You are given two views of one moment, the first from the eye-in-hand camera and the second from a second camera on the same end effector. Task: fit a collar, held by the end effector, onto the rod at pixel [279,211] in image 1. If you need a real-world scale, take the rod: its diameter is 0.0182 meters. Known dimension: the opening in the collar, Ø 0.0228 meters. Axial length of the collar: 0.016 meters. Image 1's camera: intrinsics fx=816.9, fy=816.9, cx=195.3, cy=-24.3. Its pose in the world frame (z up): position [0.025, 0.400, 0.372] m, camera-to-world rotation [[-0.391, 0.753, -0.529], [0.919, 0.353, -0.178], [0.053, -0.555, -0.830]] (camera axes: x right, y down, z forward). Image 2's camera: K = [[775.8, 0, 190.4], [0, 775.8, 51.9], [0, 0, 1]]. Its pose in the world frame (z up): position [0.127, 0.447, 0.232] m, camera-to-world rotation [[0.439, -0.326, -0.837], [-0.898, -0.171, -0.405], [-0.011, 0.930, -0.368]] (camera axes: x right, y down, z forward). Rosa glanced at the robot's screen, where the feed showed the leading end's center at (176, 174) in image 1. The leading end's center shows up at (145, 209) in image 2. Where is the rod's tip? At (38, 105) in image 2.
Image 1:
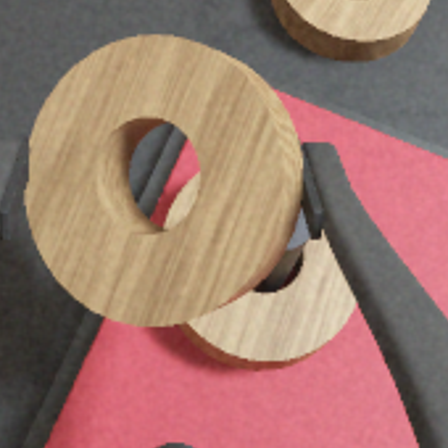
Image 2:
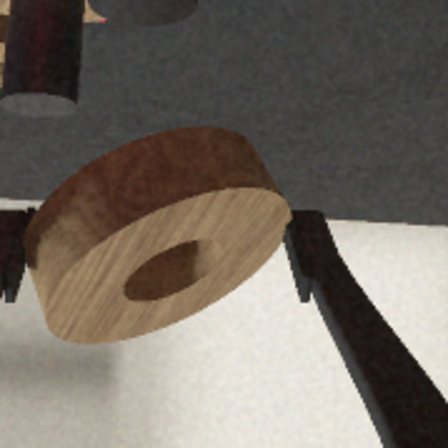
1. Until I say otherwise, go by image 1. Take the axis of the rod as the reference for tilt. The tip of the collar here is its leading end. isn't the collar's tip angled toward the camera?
no
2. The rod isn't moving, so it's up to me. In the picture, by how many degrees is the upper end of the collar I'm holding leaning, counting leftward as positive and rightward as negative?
17°
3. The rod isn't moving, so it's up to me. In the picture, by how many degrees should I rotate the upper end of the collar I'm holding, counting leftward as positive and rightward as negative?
-17°
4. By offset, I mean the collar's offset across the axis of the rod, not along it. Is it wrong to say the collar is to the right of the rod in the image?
Yes
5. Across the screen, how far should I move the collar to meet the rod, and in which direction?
24.7 mm to the right
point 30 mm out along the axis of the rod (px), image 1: (299, 166)
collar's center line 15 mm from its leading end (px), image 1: (148, 174)
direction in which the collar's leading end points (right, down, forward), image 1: [0.36, 0.22, 0.91]
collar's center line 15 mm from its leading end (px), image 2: (171, 266)
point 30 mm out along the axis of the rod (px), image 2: (27, 235)
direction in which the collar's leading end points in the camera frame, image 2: [-0.41, -0.69, 0.60]
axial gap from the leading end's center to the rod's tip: 0.0236 m
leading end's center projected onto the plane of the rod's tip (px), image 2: (148, 108)
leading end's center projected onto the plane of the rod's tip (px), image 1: (173, 209)
